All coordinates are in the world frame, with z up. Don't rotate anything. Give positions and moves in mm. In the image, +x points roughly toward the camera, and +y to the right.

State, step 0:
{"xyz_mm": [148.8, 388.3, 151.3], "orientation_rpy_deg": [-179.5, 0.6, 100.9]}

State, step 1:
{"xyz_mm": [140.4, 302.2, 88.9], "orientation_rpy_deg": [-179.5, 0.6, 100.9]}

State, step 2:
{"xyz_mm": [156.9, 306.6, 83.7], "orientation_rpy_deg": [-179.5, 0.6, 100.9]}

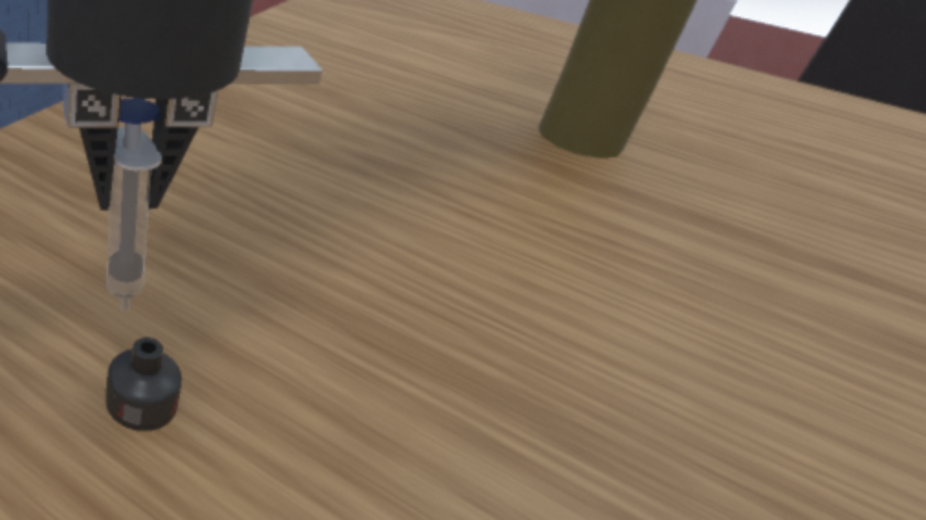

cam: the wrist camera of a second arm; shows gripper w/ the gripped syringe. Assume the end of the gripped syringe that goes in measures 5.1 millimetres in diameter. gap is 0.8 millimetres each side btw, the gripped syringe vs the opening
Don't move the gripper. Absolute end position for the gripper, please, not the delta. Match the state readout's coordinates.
[156.9, 306.6, 83.7]

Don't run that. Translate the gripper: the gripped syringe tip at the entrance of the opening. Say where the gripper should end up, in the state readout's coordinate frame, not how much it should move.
[179.0, 316.9, 83.5]
